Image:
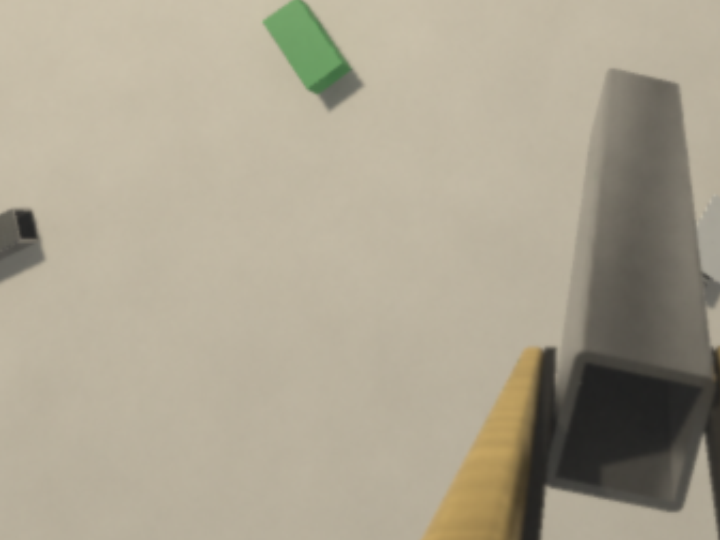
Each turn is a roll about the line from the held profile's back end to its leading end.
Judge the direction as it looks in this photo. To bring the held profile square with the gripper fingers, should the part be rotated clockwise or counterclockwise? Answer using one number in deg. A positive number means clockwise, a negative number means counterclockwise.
-11.8
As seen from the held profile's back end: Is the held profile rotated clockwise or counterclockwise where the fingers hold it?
clockwise
